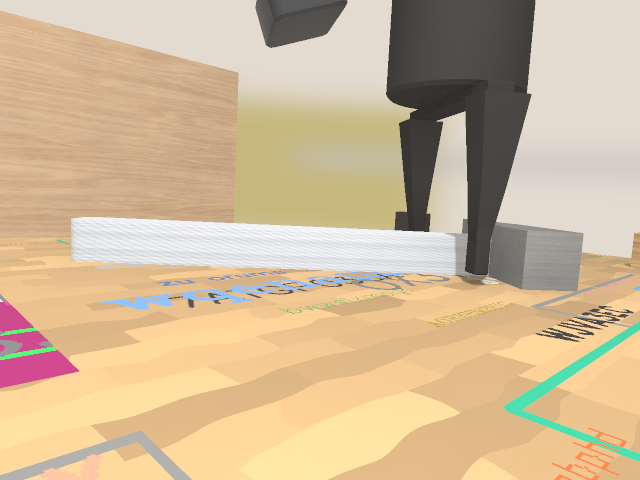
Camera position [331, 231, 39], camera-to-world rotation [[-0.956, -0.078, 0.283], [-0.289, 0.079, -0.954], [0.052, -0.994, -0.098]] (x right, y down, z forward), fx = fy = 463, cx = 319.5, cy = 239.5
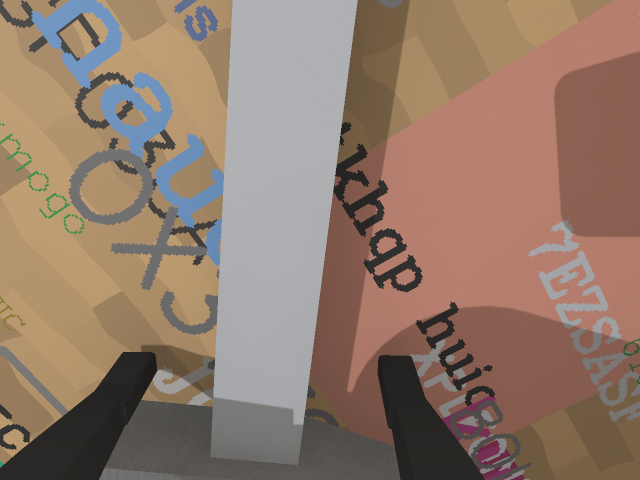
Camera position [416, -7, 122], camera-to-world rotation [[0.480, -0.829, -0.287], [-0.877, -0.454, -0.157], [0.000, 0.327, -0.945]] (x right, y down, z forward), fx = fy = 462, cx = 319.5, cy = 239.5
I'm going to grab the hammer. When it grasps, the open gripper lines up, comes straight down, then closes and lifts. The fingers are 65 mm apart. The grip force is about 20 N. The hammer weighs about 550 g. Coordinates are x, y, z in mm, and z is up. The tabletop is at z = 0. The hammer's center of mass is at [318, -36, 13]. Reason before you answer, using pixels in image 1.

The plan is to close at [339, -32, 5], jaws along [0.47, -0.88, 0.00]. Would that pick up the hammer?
Open fingertips: [417, 253] and [470, 271]
Their height above the table: 5 mm
Way in: clear.
The fingers overlap it by 15 mm from their tips.
Width at the pads: 24 mm
Once gripped, the pads press on it about 5° from head-on.
Weight: about 550 g
Center of mass: [481, 249], 22 mm horizontally from the middle of where it's gripped
The pads can hold that.
Answer: Yes
